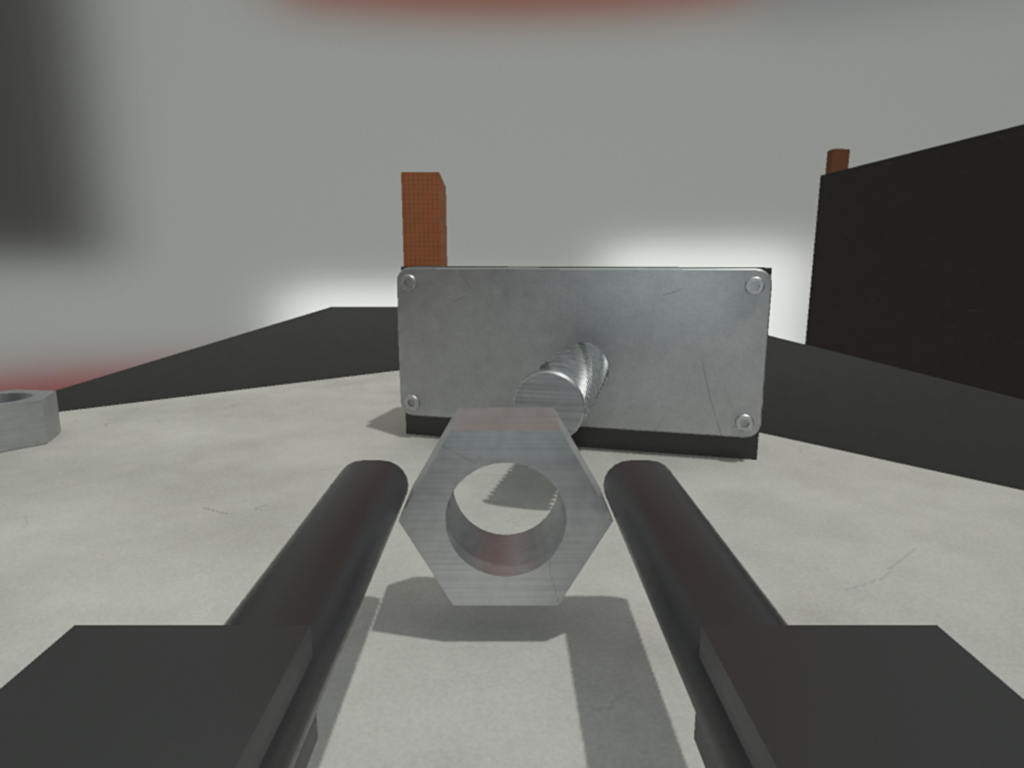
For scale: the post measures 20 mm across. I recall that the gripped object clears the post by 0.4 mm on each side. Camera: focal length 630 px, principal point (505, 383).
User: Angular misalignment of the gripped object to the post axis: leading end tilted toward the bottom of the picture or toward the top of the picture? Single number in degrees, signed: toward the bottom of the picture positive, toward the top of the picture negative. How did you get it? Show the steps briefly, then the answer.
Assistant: Leading end at (505, 485)
10 mm back along its center line: (505, 505)
If it were straight, that would be at (492, 503)
The difference has a component of 0.4 px toward the bottom of the picture
At about 5.17 px/mm, that's 0.4 / 5.17 = 0.1 mm
Its back end leans asin(0.1 / 10) = 1° that way, so its leading end points toward the top of the picture
=> -1

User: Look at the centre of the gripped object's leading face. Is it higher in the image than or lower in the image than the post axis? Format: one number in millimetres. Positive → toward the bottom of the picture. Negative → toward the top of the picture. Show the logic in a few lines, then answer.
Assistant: Leading end at (505, 485), post at (548, 407)
Gap along the axis ≈ 43.6 mm
Pushed straight on, it lands at (547, 429)
Its miss has a component of 22.7 px toward the bottom of the picture
Scale that way ≈ 3.69 px/mm
Offset = 22.7 / 3.69 = 6.2 mm
=> 6.2

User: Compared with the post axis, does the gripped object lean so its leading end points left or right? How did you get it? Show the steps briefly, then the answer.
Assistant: Leading end at (505, 485)
10 mm back along its center line: (505, 505)
If it were straight, that would be at (492, 503)
The difference has a component of 13.5 px right
At about 5.3 px/mm, that's 13.5 / 5.3 = 2.5 mm
Its back end leans asin(2.5 / 10) = 14° that way, so its leading end points left
=> left
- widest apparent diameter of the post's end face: 69 px
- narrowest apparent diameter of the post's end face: 66 px
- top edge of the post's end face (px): (548, 373)
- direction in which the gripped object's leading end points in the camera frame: [0.00, -0.20, 0.98]
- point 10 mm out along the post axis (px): (540, 415)
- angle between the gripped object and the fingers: 0 degrees
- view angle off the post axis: 17 degrees
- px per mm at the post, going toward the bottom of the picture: 3.7
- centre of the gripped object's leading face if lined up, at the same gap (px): (505, 455)
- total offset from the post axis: 6.2 mm
